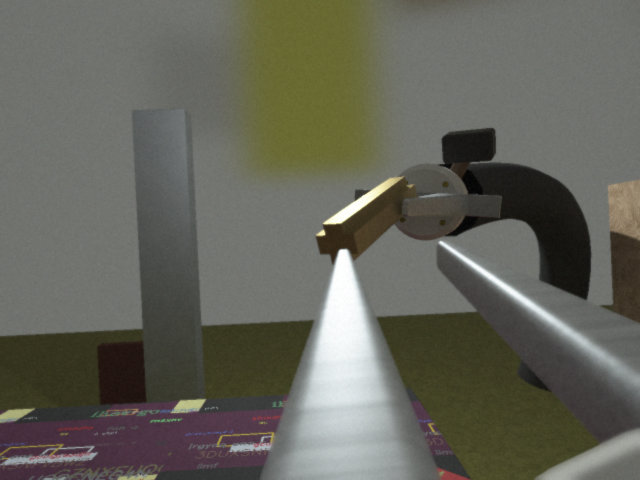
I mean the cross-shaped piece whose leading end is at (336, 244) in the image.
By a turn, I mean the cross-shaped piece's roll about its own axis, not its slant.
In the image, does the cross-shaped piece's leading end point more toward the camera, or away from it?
toward

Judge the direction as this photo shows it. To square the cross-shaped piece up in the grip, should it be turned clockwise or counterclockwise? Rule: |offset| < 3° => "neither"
clockwise

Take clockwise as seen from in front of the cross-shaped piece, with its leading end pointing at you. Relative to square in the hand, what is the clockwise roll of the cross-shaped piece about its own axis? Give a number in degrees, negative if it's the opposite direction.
-10

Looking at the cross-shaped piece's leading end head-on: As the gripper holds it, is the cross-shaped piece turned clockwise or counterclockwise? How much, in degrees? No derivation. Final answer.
counterclockwise, 10°

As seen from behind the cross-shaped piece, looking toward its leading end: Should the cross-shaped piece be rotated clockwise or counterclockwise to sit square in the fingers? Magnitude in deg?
counterclockwise, 10°
